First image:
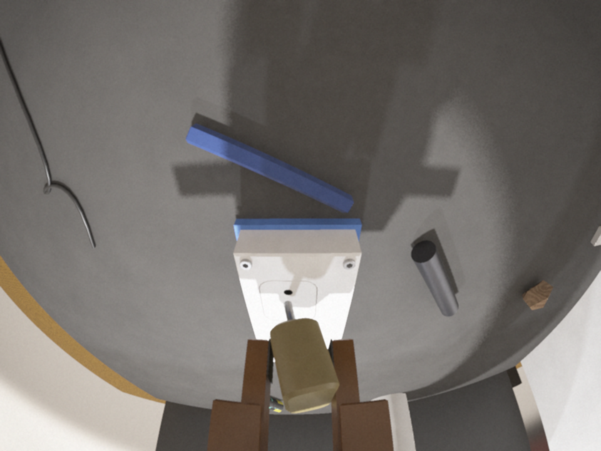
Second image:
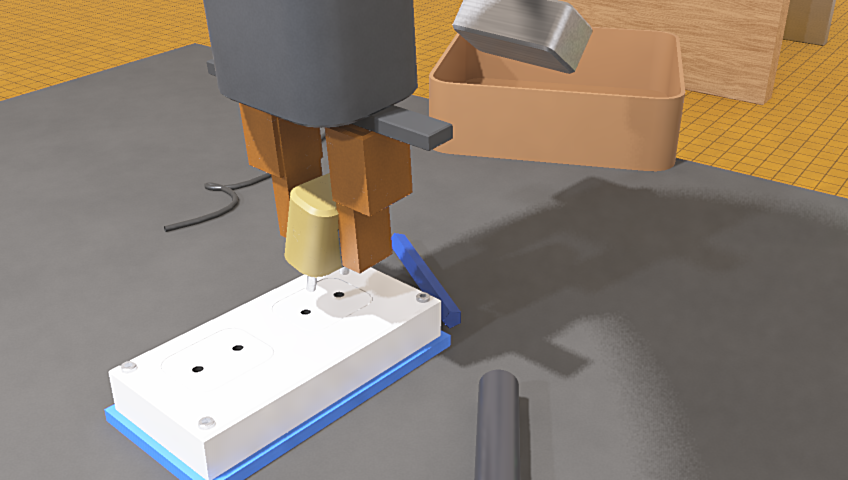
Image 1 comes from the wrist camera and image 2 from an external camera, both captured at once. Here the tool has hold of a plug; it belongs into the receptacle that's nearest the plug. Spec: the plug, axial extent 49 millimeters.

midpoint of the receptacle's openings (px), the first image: [288, 302]
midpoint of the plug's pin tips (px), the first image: [287, 313]
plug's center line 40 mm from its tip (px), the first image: [306, 384]
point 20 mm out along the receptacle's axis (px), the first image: [287, 334]
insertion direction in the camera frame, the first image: [0.00, -0.59, 0.80]
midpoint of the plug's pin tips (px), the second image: [327, 281]
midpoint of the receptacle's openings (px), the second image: [322, 303]
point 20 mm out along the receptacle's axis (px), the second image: [320, 262]
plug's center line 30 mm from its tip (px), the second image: [335, 224]
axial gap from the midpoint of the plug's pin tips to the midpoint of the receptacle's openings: 9.3 mm
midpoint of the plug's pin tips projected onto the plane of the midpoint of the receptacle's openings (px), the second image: [328, 299]
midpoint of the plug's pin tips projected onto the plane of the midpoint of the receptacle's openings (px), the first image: [288, 299]

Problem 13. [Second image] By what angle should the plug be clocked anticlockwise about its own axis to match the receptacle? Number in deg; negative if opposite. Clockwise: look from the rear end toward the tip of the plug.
0

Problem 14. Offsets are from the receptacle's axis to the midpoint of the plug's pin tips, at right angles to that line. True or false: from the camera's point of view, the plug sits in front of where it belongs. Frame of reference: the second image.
False

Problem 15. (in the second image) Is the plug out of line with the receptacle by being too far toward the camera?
No

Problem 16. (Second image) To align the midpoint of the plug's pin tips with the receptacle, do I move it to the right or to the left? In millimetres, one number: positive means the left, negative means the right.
2.7

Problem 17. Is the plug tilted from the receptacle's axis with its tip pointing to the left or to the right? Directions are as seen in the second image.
left

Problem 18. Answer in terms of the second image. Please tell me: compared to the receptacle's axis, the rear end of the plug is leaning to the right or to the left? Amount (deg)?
right, 8°

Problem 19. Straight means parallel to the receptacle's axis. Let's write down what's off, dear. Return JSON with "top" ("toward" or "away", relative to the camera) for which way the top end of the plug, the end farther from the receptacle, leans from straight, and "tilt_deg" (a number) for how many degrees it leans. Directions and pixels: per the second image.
{"top": "toward", "tilt_deg": 10}

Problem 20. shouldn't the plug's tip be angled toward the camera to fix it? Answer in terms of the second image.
yes
